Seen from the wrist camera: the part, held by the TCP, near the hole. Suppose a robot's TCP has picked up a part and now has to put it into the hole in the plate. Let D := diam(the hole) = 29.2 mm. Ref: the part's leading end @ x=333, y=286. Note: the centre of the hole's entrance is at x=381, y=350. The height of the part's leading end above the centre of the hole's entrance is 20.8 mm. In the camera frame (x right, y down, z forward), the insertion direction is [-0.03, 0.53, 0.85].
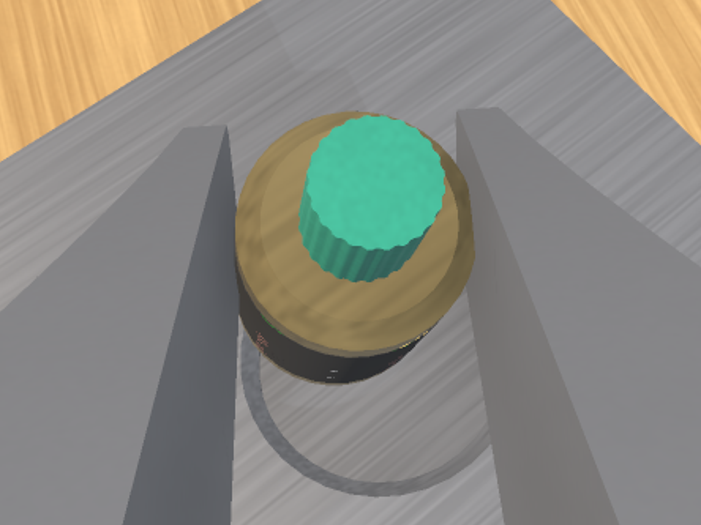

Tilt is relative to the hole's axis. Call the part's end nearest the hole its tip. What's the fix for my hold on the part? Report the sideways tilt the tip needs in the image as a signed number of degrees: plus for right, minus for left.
6°
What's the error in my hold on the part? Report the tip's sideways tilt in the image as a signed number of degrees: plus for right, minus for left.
-6°
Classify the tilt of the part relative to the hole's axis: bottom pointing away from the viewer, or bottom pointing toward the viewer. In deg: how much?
10 degrees away
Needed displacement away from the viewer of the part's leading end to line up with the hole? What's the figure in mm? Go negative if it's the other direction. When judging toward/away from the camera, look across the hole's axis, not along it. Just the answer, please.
-0.4
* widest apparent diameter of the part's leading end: 157 px
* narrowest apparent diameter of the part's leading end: 156 px
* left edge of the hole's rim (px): x=257, y=359
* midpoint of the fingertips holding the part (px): x=346, y=179
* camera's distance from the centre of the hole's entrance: 14.7 cm
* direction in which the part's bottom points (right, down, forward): [-0.15, 0.37, 0.92]
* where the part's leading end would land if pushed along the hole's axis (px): x=339, y=350
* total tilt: 12 degrees
